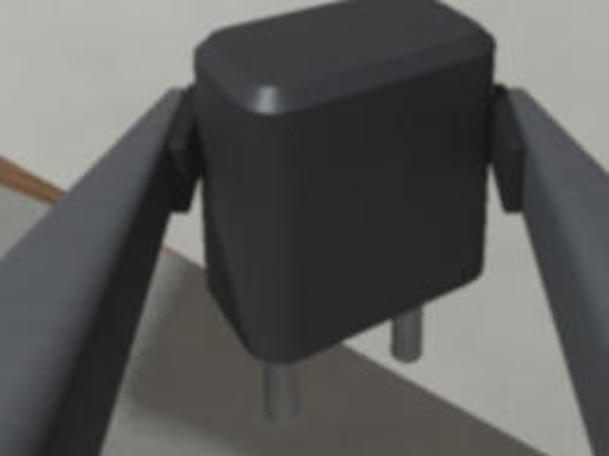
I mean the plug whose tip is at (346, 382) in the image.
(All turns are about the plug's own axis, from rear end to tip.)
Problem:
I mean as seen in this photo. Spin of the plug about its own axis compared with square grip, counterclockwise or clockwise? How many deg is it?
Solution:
31° counterclockwise

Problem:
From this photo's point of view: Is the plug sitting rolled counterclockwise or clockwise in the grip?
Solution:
counterclockwise
